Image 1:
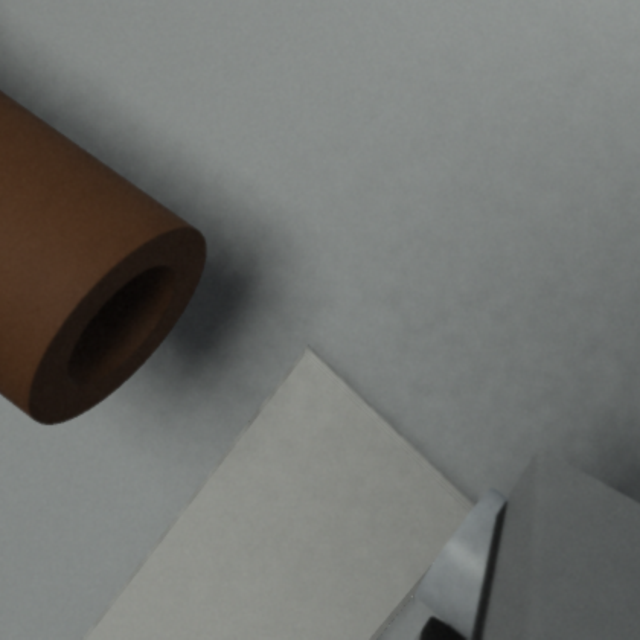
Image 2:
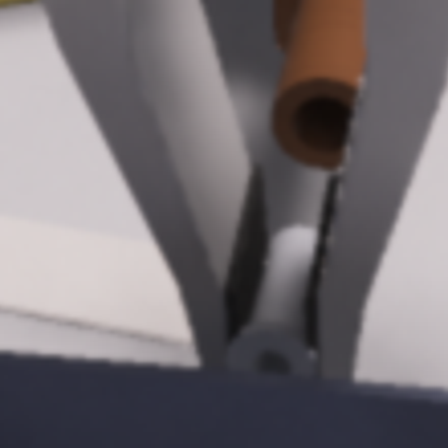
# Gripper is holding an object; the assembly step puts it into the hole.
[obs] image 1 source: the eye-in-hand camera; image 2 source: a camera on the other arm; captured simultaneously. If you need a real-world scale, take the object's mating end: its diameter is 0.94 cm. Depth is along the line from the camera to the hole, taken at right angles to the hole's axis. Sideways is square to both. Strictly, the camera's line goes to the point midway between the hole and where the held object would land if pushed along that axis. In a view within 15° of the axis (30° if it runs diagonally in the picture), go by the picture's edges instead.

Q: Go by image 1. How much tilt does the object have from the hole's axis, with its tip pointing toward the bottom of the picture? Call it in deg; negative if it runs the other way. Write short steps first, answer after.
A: Tip at [454, 541]
10 mm back along its center line: [561, 624]
If it were straight, that would be at [563, 620]
The difference has a component of 4.5 px toward the bottom of the picture
At about 14.64 px/mm, that's 4.5 / 14.64 = 0.3 mm
Its rear end leans asin(0.3 / 10) = 2° that way, so its tip points toward the top of the picture
Answer: -2
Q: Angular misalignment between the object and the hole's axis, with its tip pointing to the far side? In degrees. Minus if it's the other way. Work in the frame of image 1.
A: -1
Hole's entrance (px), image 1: [123, 324]
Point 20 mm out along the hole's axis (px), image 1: [325, 473]
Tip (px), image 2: [302, 252]
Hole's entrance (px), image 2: [325, 124]
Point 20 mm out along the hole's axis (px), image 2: [310, 196]
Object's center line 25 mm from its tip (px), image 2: [273, 359]
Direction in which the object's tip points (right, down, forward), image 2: [0.22, -0.51, 0.83]
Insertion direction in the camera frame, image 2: [0.18, -0.51, 0.84]
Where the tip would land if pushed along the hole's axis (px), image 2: [325, 138]
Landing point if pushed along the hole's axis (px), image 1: [145, 315]
